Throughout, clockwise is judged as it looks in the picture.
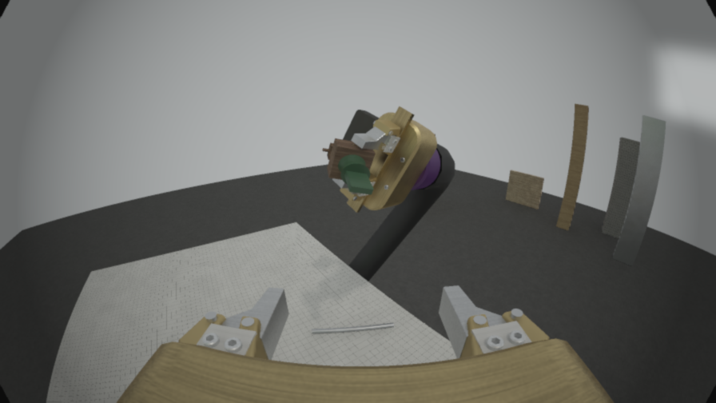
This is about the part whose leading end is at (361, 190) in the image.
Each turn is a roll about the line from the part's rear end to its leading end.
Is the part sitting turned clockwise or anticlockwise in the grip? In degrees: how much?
anticlockwise, 10 degrees
